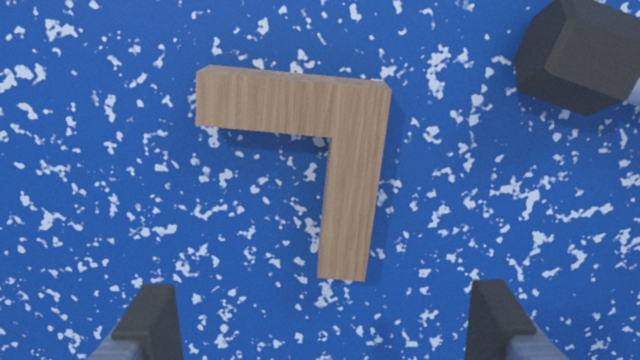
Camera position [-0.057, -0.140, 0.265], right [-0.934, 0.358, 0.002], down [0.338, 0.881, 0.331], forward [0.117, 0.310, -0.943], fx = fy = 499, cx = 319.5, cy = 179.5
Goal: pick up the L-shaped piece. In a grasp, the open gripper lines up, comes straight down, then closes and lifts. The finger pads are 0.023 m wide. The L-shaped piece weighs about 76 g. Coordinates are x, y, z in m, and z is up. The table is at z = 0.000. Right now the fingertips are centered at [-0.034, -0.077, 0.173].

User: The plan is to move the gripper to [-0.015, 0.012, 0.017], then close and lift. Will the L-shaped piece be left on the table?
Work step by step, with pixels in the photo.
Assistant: Open fingertips: [291, 296] and [399, 295]
Their height above the table: 0.017 m
Way in: clear.
Between the pads: nothing. They close 0.005 m to the side of it.
Answer: Yes.

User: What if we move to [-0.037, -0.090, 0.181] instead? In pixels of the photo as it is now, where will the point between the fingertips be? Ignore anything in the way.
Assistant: [315, 300]

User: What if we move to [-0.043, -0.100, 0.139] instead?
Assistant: [324, 172]

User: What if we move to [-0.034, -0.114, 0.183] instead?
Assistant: [248, 199]
